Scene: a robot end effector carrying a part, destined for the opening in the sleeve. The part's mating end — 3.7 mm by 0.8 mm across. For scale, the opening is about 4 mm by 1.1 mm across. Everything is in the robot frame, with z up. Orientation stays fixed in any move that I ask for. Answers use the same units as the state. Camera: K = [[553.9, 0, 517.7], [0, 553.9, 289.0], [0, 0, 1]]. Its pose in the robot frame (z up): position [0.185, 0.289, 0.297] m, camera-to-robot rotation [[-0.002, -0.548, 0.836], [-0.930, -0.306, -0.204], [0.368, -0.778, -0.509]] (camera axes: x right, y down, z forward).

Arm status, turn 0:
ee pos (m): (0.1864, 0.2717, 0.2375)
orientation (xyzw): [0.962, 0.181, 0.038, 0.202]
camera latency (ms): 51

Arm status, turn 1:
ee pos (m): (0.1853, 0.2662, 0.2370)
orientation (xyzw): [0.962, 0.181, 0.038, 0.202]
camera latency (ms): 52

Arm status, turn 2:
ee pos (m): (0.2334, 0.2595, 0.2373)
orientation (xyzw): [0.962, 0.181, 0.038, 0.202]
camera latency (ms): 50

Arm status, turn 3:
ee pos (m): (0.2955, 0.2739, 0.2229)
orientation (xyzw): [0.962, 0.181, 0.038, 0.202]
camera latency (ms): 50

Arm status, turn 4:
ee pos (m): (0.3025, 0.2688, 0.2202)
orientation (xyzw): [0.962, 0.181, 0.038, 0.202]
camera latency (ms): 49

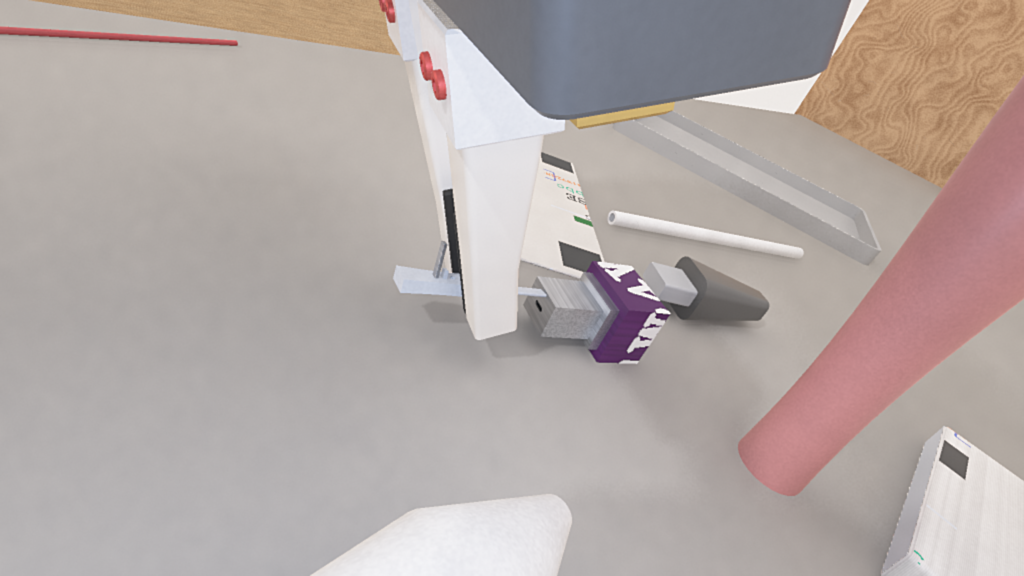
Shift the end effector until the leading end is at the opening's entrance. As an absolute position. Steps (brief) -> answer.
Now at (0.3025, 0.2688, 0.2202)
Move by (-0.0004, -0.0003, -0.0040)
x: 0.3025 - 0.0004 = 0.3021
y: 0.2688 - 0.0003 = 0.2685
z: 0.2202 - 0.0040 = 0.2162
So: (0.3021, 0.2685, 0.2162)
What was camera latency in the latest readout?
49 ms
